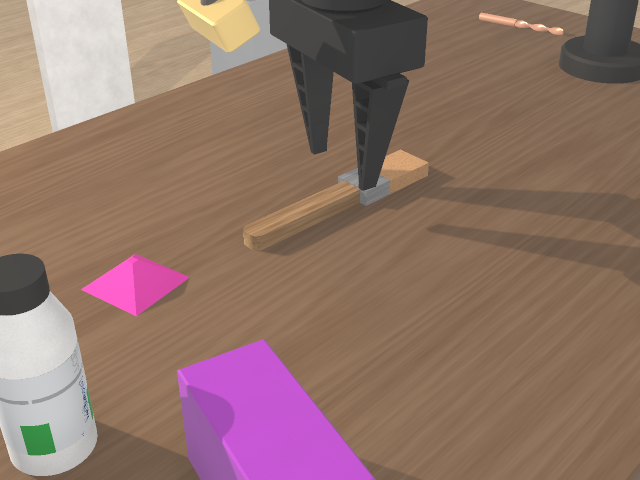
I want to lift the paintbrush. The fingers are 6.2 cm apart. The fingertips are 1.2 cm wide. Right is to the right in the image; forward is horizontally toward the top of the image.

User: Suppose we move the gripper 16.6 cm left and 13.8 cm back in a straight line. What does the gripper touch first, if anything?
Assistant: Nothing
